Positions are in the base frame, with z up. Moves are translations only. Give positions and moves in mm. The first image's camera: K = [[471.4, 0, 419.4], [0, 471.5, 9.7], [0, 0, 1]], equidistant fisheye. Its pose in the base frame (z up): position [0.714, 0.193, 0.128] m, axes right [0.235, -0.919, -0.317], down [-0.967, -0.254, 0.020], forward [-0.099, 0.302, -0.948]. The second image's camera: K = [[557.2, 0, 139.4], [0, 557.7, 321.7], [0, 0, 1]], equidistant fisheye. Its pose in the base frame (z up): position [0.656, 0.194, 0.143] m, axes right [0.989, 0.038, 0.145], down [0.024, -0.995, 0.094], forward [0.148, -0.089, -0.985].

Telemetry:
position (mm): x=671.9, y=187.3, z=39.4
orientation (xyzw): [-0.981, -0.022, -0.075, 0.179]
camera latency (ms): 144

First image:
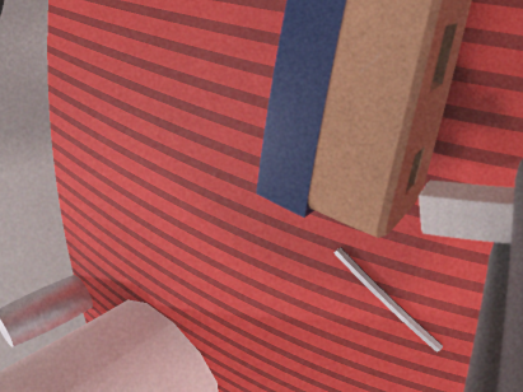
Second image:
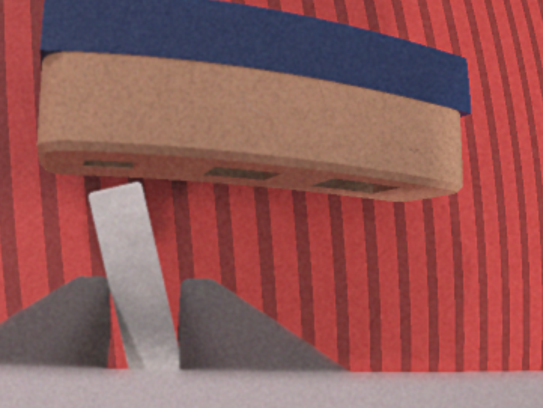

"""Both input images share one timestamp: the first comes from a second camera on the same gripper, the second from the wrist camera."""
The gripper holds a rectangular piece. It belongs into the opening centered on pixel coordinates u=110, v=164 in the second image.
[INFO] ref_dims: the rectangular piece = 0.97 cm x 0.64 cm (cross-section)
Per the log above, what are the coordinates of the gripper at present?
x=671.9, y=187.3, z=39.4
